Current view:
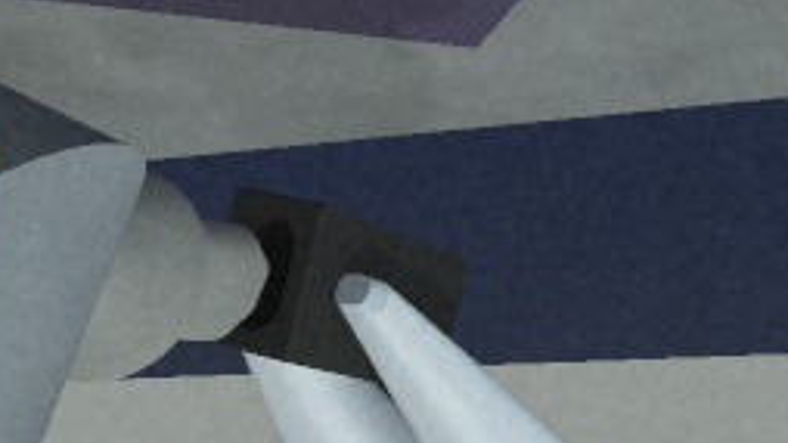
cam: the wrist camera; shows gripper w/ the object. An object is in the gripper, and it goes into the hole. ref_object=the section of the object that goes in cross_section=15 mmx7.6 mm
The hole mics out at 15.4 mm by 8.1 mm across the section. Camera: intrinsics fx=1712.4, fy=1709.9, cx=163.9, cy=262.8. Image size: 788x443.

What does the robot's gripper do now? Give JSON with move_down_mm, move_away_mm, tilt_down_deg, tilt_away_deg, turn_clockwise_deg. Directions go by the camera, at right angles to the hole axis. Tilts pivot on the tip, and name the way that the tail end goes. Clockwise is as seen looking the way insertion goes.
{"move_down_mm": -1.9, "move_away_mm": 3.1, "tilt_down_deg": -6, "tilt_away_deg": 2, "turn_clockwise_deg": -12}

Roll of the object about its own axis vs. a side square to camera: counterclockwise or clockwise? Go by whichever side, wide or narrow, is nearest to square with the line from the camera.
Clockwise
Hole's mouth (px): [260, 272]
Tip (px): [247, 284]
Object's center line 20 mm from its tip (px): [164, 278]
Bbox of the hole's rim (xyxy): [227, 215, 294, 330]
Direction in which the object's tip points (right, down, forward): [0.53, 0.04, 0.85]
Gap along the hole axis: 7.6 mm
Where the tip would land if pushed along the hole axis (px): [276, 292]
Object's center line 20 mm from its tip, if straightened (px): [162, 259]
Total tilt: 6°
